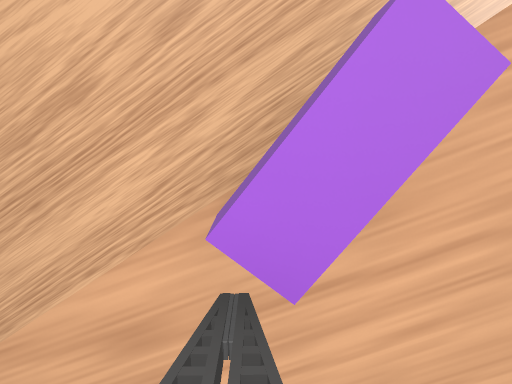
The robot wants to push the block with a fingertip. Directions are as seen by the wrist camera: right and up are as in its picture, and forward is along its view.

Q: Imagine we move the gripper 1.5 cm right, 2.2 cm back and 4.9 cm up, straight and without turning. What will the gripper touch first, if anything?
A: The block
